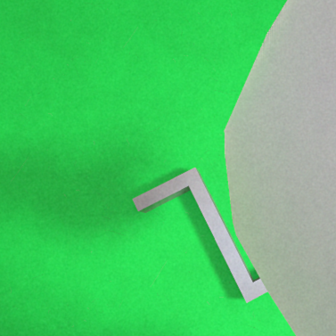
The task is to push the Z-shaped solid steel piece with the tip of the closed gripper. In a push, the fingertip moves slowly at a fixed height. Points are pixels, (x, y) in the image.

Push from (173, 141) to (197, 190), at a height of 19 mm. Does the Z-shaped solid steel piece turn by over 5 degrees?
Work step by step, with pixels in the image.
In the image, it goes mostly down.
The center of mass is at (221, 233).
The push's line passes through the center of mass.
Pushing down, through the center of mass, slides it with almost no turn.
Answer: No
